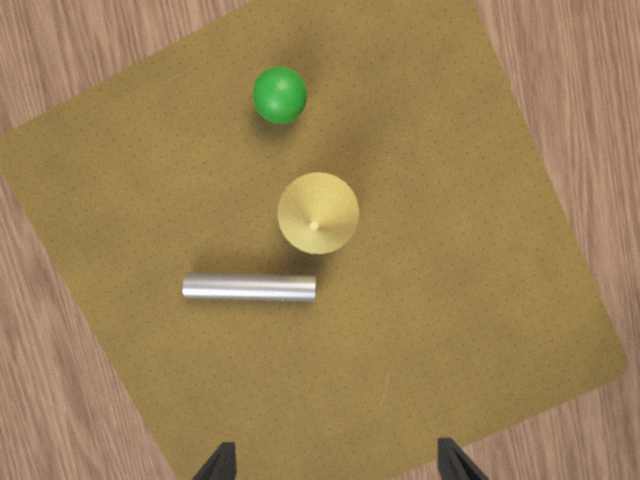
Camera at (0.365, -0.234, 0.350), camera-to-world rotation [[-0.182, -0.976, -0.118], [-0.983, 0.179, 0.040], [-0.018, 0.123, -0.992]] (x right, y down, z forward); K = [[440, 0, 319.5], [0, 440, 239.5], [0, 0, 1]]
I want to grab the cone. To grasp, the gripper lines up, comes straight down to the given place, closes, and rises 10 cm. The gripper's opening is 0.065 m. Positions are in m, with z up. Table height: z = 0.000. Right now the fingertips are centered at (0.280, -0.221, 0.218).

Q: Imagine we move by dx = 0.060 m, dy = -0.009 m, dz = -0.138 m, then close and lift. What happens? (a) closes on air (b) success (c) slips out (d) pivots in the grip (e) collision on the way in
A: b

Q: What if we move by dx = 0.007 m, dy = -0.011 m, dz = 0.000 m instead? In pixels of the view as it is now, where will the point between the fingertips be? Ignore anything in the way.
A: (366, 429)

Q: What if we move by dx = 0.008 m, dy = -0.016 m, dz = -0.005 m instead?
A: (380, 416)
